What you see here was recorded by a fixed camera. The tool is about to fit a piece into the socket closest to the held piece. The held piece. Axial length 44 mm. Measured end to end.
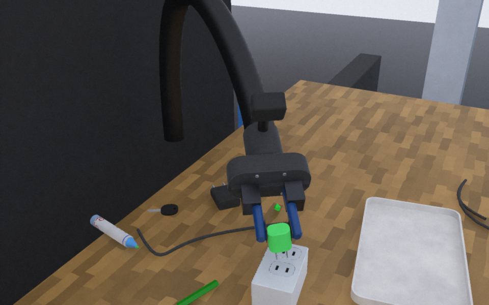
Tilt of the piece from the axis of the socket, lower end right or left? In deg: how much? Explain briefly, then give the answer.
Lower end at (281, 257)
30 mm back along its center line: (279, 237)
If it were straight, that would be at (282, 237)
The difference has a component of 3.2 px left
At about 0.87 px/mm, that's 3.2 / 0.87 = 3.7 mm
Its tail end leans asin(3.7 / 30) = 7° that way, so its lower end points right
Answer: right, 7°
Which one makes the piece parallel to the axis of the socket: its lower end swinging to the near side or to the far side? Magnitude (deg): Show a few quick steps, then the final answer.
If it were straight, the piece would be seen about 49° from end-on
It's seen about 46° from end-on
Its tail end leans 49 - 46 = 3° to the near side, so its lower end points to the far side
Answer: near side, 3°
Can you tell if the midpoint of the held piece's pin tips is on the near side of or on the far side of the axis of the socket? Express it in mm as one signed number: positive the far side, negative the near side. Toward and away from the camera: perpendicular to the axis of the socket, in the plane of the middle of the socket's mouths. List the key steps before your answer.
Lower end at (281, 257), socket at (282, 268)
Gap along the axis ≈ 18.7 mm
Pushed straight in, it lands at (281, 269)
Its miss has a component of 0.1 px to the near side
Scale that way ≈ 0.58 px/mm
Offset = 0.1 / 0.58 = 0.2 mm
Answer: -0.2
